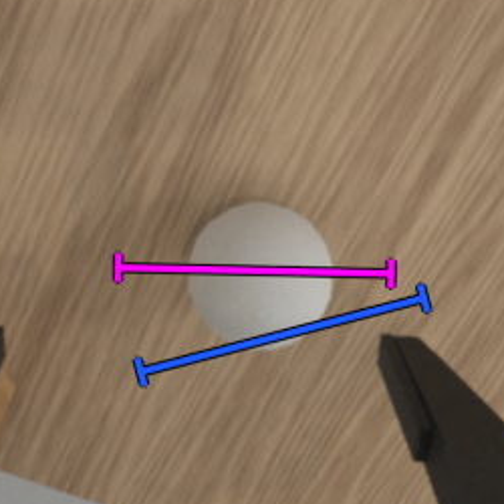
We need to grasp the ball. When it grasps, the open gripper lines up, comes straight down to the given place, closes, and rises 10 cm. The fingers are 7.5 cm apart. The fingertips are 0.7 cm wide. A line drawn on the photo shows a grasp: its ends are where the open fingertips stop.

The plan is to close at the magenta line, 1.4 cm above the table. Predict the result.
It's held firmly, and lifts cleanly.
